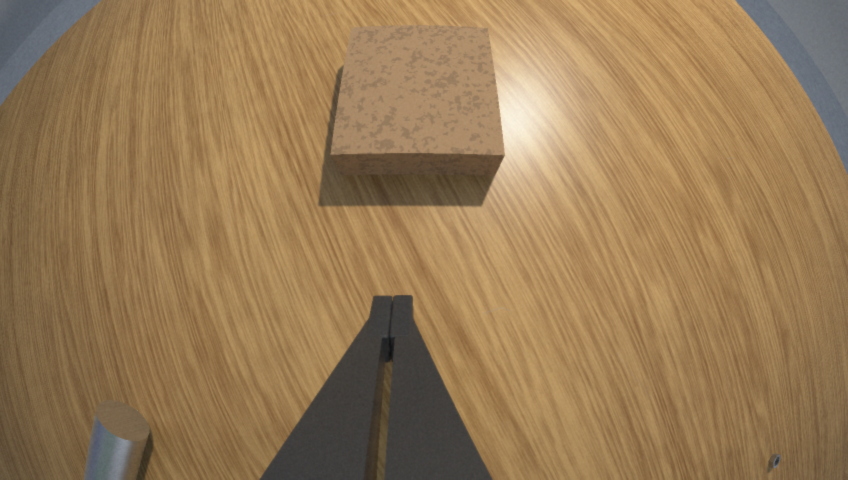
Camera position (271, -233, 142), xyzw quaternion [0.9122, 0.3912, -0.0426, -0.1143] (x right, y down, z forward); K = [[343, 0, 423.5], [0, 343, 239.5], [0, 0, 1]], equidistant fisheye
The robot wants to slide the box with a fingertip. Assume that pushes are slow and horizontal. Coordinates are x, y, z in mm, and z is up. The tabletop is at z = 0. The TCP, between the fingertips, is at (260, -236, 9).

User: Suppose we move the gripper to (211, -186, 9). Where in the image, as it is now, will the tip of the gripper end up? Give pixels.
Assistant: (402, 145)

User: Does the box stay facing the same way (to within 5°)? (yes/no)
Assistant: yes
